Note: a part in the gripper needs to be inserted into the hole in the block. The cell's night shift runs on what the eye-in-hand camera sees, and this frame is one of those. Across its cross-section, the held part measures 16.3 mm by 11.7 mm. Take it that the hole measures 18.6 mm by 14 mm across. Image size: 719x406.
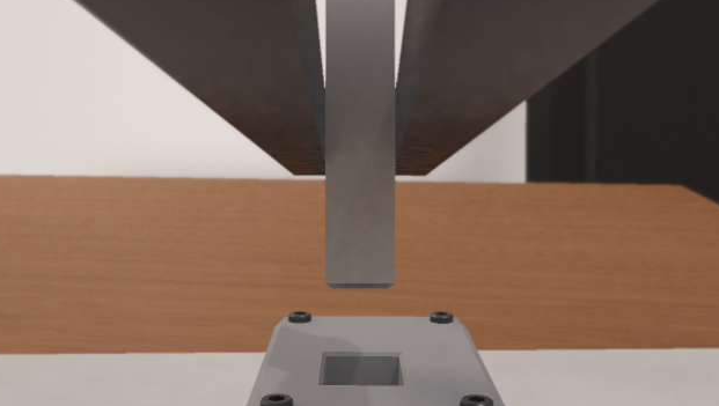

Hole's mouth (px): (362, 367)
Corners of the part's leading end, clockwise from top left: (334, 272), (385, 272), (387, 288), (332, 288)
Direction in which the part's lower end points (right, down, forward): [0.00, 1.00, 0.05]
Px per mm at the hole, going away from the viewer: 1.7
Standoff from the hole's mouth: 16.0 mm
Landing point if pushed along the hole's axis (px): (359, 369)
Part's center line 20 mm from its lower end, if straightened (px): (360, 168)
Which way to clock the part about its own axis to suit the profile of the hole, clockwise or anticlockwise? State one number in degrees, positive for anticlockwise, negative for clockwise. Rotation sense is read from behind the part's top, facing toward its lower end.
0
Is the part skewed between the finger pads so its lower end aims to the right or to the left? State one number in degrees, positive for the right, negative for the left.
0
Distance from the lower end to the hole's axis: 1.1 mm
